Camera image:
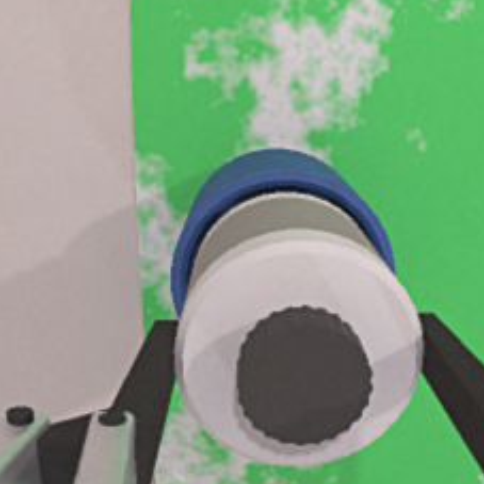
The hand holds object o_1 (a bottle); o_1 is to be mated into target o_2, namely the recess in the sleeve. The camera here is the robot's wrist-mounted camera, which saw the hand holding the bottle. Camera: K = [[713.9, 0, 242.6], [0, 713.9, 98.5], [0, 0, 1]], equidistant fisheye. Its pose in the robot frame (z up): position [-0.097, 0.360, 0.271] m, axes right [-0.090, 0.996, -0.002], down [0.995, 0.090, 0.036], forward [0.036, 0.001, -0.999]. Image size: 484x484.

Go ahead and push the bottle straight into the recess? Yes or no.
Yes. It's lined up and straight, so guide it straight in.
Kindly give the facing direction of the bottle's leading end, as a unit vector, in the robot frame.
[0.00, 0.00, -1.00]
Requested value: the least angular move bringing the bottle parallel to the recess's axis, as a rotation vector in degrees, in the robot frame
[0, 0, 0]
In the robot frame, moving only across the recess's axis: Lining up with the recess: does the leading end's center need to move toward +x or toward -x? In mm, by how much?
+x, 1.2 mm
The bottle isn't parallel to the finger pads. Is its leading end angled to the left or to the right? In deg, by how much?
0°
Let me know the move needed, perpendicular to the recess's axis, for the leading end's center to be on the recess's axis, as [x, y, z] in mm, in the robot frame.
[1.2, 0.1, 0.0]
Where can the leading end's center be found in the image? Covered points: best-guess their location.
(284, 280)
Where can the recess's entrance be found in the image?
(283, 281)
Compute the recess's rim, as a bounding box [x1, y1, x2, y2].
[186, 186, 380, 370]
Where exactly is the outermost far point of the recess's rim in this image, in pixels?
(300, 368)
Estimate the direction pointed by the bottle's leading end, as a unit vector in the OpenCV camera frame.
[0.00, -0.04, 1.00]
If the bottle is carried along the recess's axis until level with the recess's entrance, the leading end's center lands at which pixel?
(284, 278)
